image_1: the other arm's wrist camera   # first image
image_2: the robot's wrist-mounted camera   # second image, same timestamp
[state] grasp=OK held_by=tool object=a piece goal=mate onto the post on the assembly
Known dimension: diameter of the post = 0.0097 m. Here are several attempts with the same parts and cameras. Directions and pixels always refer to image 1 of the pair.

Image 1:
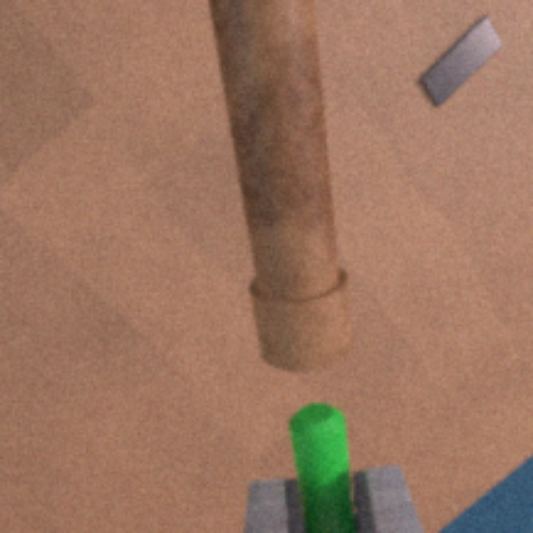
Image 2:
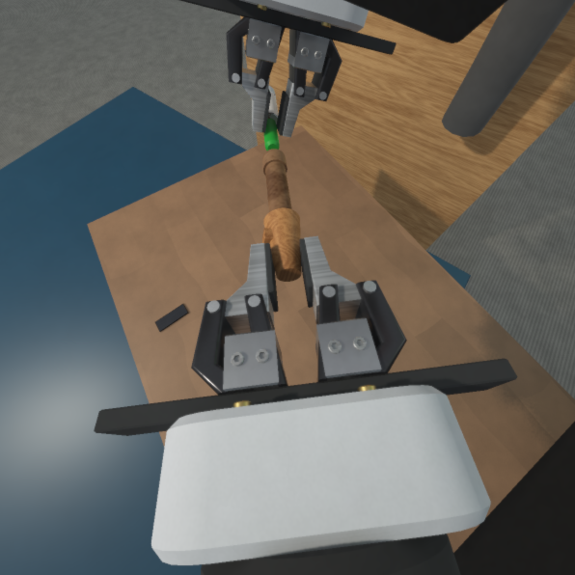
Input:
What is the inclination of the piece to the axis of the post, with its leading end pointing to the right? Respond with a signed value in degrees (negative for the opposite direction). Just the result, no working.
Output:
0
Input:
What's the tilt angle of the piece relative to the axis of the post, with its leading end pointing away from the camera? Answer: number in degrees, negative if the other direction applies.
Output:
0
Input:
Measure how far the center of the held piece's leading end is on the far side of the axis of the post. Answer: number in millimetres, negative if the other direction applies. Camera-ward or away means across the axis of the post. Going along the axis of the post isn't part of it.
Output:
0.0
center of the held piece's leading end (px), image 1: (307, 348)

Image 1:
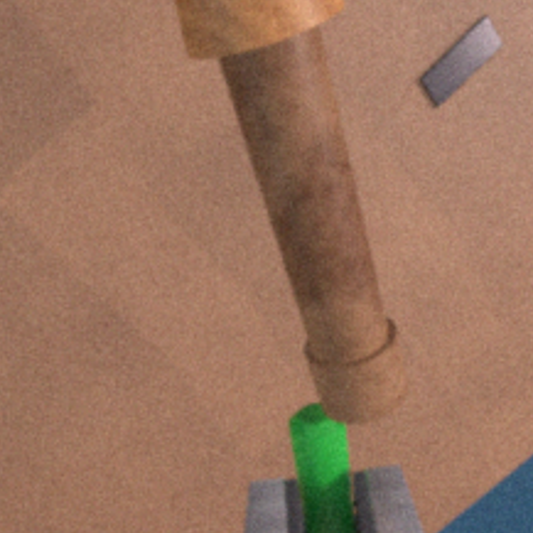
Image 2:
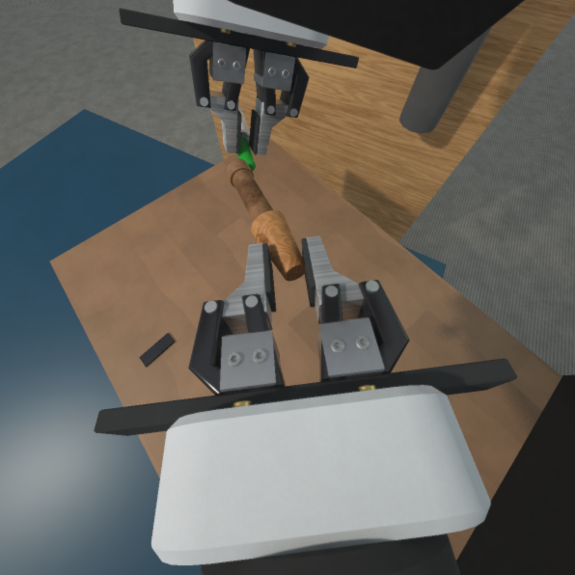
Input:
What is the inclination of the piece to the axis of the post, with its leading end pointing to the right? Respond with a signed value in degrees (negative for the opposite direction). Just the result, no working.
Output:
9
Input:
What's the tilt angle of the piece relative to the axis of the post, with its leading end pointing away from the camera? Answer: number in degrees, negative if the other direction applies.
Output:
4
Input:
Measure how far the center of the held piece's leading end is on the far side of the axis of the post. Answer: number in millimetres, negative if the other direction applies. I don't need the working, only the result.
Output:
-1.0
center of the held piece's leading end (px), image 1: (365, 396)

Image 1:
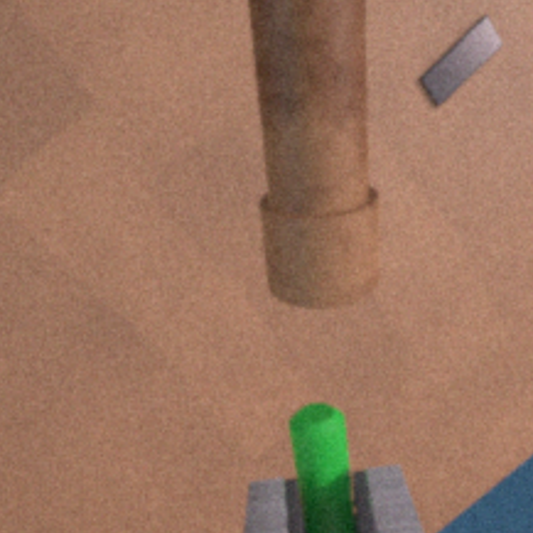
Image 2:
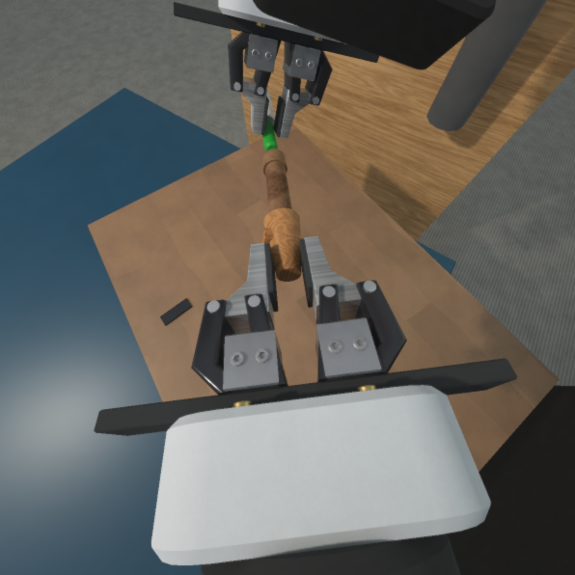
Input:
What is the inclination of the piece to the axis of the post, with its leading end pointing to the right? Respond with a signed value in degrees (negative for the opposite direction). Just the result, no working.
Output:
-3
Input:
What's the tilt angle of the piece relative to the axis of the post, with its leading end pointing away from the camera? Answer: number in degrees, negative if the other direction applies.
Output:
0
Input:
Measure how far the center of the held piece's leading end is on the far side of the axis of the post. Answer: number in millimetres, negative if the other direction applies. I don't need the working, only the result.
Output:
-10.2
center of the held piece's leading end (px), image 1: (323, 284)

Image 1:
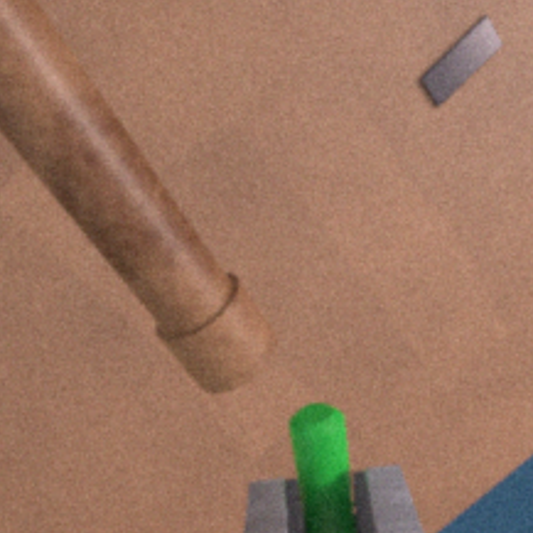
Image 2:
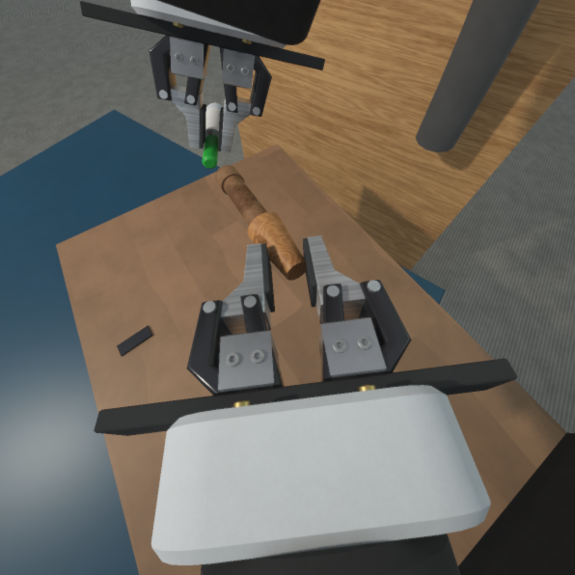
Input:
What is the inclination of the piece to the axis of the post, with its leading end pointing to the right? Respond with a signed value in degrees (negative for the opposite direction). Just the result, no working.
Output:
22
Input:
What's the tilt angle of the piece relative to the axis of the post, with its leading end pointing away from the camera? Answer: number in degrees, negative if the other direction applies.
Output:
5
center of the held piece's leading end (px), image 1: (237, 360)

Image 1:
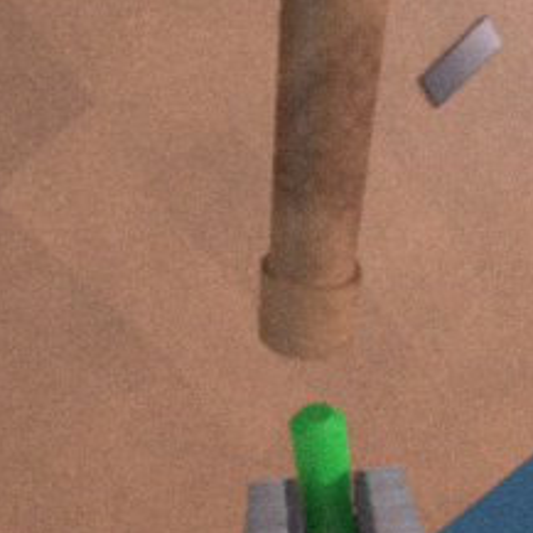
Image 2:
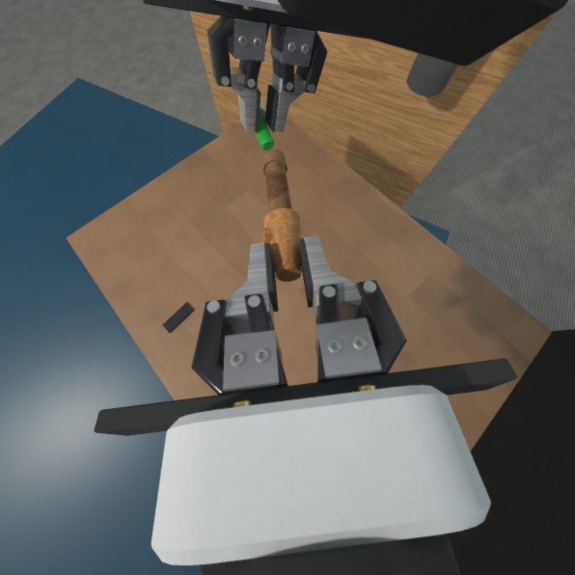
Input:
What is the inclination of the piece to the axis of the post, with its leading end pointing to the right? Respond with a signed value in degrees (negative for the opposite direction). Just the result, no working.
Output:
-11
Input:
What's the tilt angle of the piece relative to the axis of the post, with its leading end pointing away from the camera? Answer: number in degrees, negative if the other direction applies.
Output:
3
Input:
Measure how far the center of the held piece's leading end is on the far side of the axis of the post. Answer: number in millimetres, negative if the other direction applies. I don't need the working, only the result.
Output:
-1.4
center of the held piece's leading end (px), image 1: (305, 335)
